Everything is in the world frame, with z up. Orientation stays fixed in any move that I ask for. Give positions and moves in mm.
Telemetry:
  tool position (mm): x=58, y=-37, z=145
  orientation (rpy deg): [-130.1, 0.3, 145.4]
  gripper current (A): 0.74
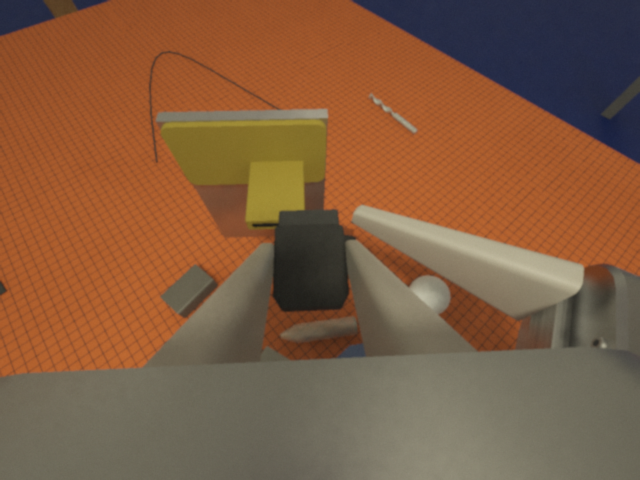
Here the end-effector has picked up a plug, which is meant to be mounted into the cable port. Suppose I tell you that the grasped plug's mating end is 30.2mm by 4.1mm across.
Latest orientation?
[-130.1, 0.3, 145.4]
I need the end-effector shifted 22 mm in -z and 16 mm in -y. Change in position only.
x=0, y=-16, z=-22
